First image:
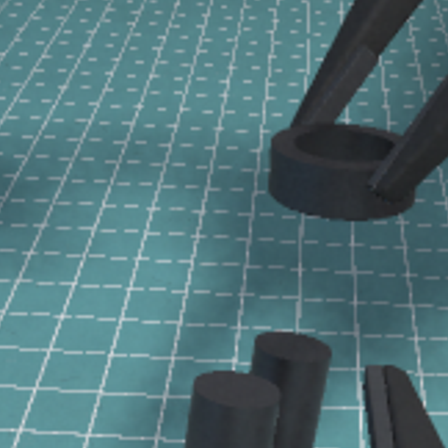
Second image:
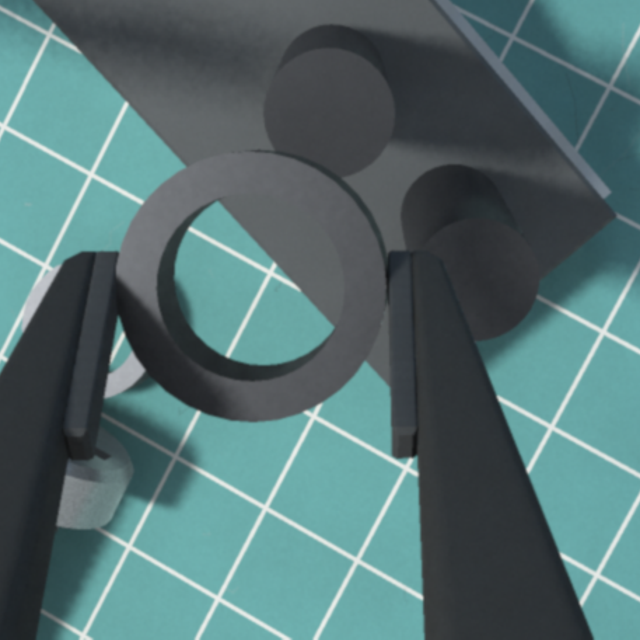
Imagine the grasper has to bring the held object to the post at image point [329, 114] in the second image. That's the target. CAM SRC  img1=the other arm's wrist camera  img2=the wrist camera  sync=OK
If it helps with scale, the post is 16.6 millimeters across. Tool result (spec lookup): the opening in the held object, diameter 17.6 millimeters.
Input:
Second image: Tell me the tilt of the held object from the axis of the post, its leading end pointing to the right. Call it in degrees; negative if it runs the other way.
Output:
4
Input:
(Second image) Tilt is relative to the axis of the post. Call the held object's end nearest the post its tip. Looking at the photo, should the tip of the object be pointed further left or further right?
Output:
It should be pointed further left.
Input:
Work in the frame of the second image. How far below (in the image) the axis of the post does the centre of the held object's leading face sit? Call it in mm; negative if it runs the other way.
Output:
11
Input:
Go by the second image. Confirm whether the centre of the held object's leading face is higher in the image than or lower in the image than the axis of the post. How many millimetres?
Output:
Lower, 11 mm
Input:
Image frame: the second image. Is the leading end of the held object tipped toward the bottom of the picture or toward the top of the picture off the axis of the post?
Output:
Down
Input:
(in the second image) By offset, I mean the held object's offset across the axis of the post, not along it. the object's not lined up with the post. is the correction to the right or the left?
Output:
to the right
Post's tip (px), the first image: [237, 388]
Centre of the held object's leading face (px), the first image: [341, 194]
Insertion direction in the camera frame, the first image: [-0.15, 0.92, 0.36]
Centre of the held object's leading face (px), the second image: [262, 277]
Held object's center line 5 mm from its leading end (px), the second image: [255, 283]
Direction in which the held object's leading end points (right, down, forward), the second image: [0.03, -0.08, 1.00]
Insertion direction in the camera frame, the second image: [-0.04, -0.23, 0.97]
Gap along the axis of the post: 39 mm
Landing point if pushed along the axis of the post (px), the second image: [280, 197]
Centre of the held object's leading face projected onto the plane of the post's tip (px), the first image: [302, 400]
